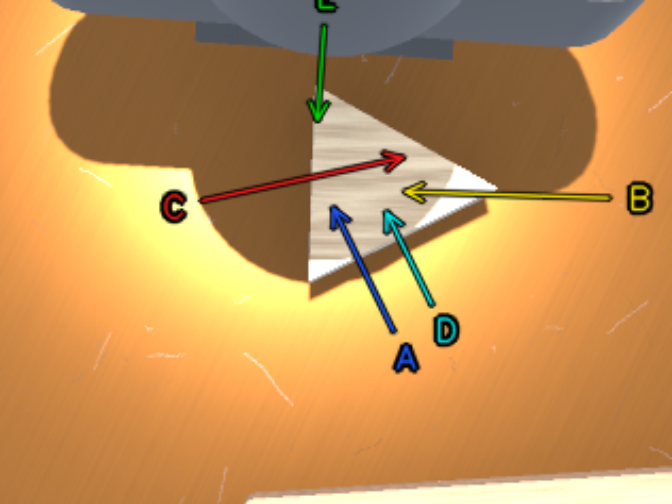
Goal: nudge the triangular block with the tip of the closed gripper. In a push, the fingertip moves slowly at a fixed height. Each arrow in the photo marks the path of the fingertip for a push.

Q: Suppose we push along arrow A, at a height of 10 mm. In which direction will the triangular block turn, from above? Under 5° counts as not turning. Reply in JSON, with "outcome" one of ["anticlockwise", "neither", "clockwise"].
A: {"outcome": "clockwise"}
